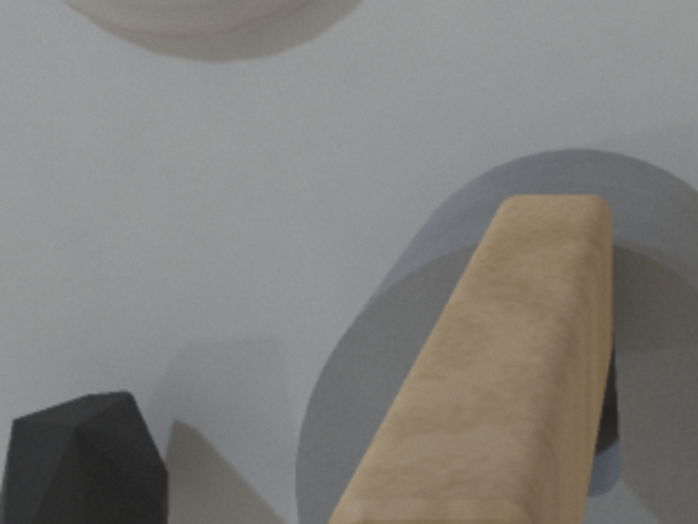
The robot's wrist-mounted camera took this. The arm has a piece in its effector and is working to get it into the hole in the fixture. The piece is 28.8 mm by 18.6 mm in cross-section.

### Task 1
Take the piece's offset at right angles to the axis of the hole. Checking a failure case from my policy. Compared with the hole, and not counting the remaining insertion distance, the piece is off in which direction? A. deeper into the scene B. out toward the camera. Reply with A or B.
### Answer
B

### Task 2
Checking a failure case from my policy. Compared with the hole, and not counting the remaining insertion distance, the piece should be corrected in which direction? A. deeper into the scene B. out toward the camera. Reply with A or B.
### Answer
A

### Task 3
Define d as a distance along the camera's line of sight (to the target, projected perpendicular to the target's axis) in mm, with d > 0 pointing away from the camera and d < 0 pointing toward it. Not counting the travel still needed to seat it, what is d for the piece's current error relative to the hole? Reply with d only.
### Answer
-21.1

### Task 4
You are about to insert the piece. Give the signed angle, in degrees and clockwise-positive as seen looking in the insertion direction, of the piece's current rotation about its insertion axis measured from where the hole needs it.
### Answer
+3°

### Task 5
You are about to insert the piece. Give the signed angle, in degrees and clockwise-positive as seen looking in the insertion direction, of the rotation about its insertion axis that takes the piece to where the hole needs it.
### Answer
-3°
